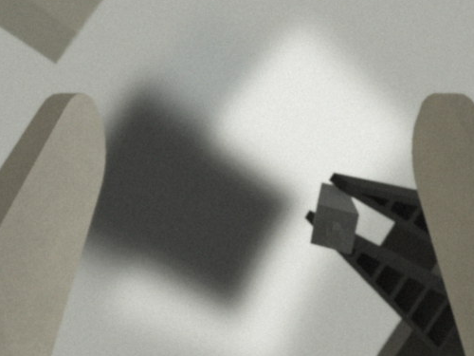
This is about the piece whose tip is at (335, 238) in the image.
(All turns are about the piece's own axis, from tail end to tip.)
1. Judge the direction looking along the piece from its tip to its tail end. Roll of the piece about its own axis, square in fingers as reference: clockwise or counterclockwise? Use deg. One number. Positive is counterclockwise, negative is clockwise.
20.2
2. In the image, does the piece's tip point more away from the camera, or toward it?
toward
